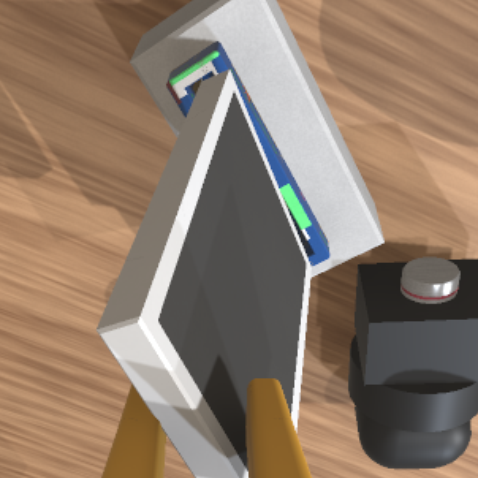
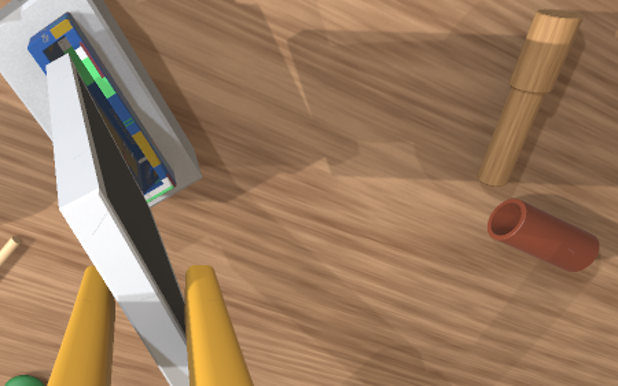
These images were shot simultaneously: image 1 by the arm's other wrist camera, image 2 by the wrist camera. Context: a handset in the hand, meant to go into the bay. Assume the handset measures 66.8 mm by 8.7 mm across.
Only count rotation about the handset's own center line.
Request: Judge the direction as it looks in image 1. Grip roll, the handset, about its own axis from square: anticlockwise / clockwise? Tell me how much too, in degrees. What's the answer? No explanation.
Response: anticlockwise, 25.0°
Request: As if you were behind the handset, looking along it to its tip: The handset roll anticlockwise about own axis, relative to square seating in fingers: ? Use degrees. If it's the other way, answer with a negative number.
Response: 25.0
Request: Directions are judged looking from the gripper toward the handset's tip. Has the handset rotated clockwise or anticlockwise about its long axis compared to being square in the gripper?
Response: anticlockwise
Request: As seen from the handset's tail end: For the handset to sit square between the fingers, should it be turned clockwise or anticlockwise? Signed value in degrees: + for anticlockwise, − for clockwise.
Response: -25.0
